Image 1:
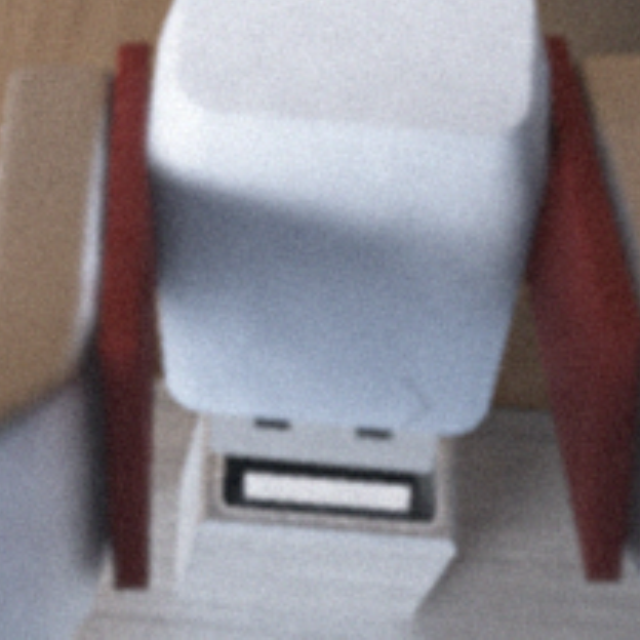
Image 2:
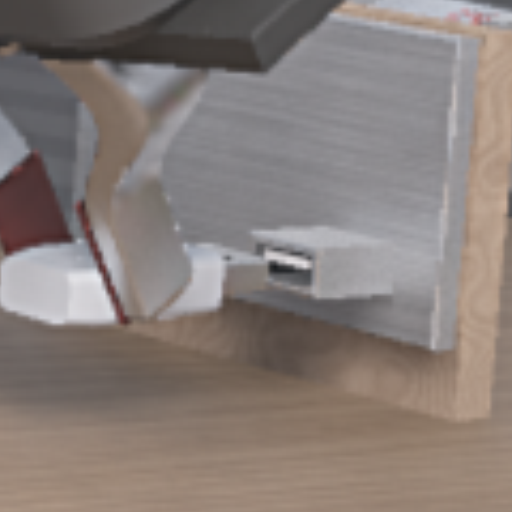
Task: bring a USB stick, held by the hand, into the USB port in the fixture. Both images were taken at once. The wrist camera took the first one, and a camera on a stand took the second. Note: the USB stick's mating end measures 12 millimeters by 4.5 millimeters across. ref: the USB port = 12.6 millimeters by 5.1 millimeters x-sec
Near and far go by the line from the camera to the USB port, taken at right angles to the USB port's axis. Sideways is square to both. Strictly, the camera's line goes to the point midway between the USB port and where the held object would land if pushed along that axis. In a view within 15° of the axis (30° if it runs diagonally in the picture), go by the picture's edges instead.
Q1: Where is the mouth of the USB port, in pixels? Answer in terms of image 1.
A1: x=329, y=472
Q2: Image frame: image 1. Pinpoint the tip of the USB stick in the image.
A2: x=323, y=423
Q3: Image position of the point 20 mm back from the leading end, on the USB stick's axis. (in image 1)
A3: x=335, y=278
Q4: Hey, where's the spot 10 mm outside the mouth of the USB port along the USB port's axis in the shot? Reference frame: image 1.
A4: x=356, y=416
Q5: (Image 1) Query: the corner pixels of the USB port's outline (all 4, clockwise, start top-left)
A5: x=225, y=421, x=436, y=439, x=436, y=525, x=220, y=507
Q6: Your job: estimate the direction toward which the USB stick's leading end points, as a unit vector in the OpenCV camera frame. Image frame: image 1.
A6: [0.01, 0.54, 0.84]
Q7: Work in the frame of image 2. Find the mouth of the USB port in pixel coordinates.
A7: x=281, y=265
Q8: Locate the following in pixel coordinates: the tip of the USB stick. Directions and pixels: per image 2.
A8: x=238, y=265
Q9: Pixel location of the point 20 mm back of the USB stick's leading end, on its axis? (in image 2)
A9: x=146, y=277
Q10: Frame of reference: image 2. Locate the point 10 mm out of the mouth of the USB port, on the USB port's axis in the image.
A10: x=231, y=268
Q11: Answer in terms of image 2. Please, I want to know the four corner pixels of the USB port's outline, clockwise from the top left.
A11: x=253, y=240, x=313, y=255, x=310, y=289, x=251, y=274
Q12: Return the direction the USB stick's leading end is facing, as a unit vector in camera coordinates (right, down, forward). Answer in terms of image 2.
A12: [0.75, -0.06, 0.66]
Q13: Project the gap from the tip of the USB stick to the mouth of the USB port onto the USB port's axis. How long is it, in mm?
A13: 11 mm
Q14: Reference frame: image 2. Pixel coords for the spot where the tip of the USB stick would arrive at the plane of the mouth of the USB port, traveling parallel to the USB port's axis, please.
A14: x=291, y=262
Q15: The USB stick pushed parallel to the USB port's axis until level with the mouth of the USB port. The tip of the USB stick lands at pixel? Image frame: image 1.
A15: x=297, y=483
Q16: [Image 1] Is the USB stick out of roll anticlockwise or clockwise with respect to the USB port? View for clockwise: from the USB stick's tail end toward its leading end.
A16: Clockwise
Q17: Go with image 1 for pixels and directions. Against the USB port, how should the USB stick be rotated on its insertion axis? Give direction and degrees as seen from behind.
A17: Anticlockwise 3°
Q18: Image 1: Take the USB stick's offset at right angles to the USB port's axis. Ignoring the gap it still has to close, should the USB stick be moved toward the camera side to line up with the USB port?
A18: No
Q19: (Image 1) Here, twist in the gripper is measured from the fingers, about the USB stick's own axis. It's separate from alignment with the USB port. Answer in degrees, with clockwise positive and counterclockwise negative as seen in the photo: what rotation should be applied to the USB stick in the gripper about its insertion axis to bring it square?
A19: -7°
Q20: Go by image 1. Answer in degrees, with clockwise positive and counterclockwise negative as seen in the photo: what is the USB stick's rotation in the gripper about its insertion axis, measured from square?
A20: +7°
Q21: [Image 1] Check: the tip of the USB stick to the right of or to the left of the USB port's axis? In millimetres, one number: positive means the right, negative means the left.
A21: -1
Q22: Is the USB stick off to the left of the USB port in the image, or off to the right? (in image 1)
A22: It's off to the left.
